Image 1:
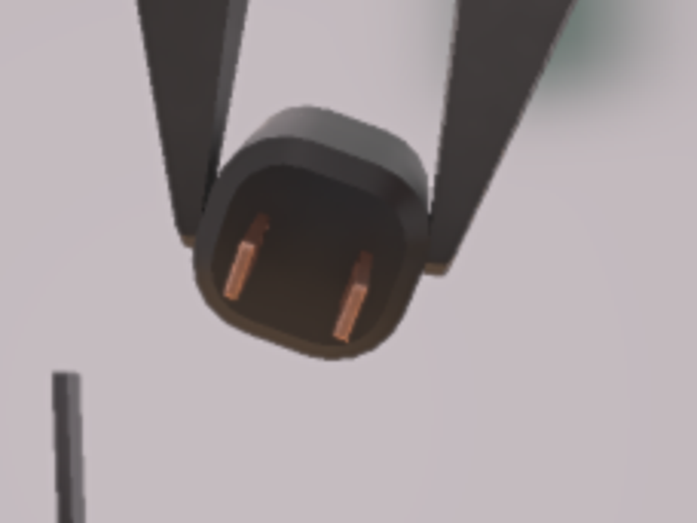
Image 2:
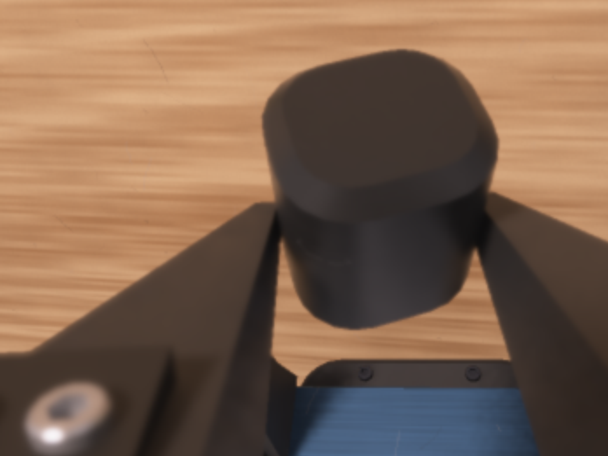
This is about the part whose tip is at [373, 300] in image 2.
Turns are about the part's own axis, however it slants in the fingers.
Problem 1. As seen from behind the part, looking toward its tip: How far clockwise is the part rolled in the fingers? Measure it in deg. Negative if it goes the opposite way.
-14
